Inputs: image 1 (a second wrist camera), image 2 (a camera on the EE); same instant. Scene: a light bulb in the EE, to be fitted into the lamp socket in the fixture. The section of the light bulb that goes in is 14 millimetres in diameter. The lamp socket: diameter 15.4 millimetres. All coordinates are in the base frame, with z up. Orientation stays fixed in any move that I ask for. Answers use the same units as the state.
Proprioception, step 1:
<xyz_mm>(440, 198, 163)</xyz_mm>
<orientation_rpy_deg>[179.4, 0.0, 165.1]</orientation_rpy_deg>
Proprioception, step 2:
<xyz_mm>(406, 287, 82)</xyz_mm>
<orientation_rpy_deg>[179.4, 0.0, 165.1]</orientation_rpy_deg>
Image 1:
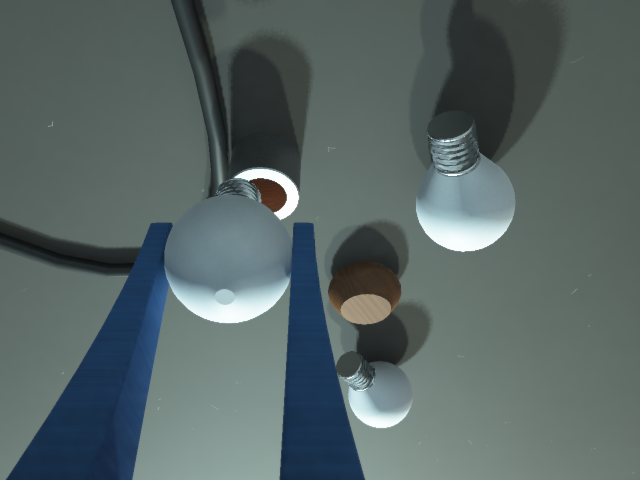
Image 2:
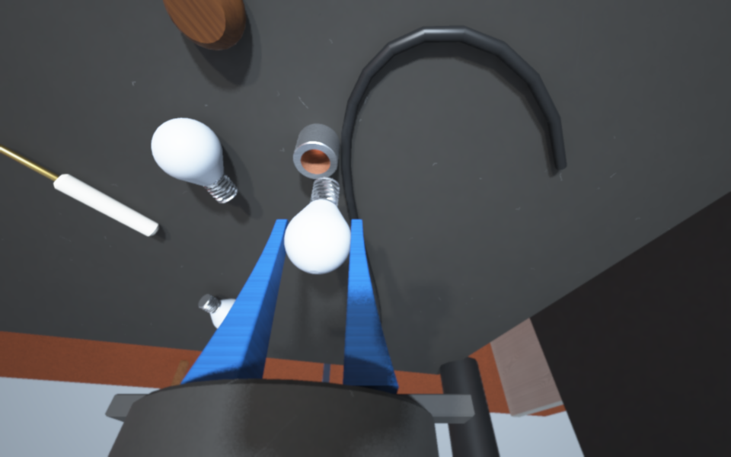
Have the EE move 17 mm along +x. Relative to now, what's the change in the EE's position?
(17, 0, 0)

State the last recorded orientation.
[179.4, 0.0, 165.1]

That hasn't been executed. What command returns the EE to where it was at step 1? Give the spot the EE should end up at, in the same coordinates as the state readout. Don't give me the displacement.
(440, 198, 163)

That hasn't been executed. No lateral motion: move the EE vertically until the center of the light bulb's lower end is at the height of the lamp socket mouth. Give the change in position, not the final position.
(0, 0, -9)
